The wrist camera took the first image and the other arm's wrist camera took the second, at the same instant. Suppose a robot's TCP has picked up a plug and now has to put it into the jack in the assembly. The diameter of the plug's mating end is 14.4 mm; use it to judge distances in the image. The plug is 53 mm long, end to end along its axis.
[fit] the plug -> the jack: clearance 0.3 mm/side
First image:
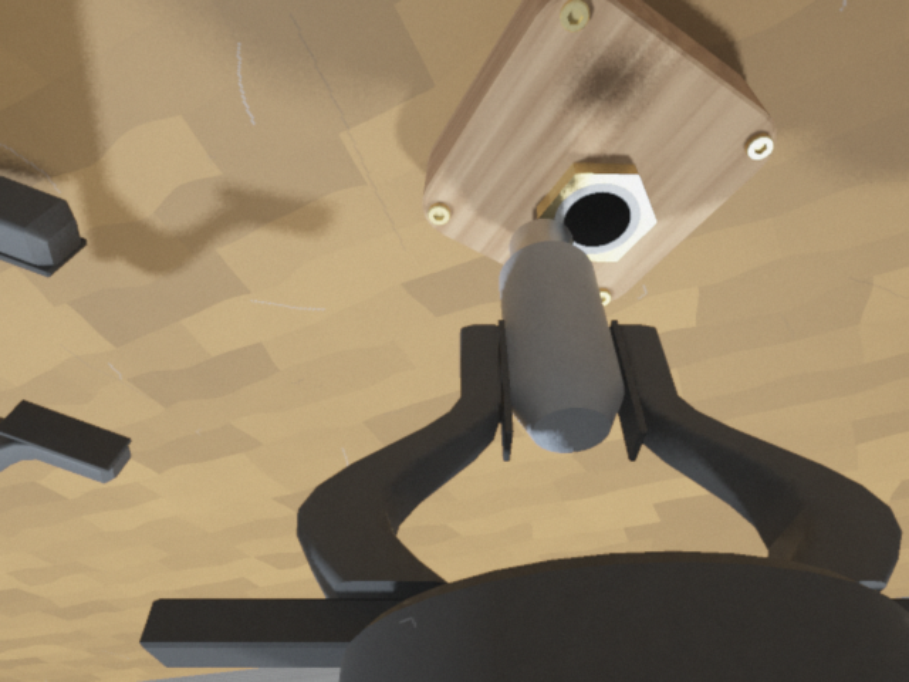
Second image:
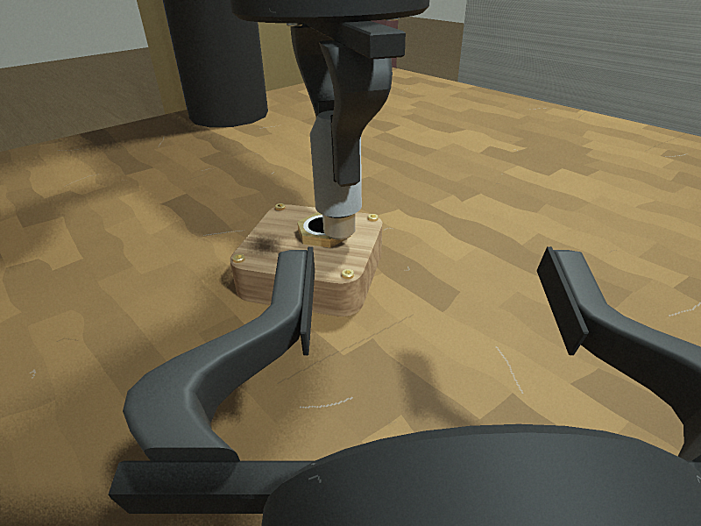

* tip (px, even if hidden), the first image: (539, 239)
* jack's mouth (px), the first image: (597, 220)
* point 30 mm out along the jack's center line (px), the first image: (617, 312)
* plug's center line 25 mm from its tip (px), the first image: (552, 314)
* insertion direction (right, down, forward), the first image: [0.04, -0.72, 0.69]
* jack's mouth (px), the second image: (323, 224)
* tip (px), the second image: (339, 234)
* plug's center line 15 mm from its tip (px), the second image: (338, 204)
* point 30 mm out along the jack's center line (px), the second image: (320, 165)
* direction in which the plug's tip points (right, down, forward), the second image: [0.03, 0.84, 0.55]
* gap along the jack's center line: 1.3 mm
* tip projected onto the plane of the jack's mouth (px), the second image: (339, 236)
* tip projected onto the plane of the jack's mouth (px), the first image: (539, 236)
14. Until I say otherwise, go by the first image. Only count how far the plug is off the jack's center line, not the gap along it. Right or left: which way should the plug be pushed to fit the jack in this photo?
It should be pushed to the right.
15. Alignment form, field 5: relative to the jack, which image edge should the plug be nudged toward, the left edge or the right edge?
Right edge
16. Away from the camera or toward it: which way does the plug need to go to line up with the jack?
toward
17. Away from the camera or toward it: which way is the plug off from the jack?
away
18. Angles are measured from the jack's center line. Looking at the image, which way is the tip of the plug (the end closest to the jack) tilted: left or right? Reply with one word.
left
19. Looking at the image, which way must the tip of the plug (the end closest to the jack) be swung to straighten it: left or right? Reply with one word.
right
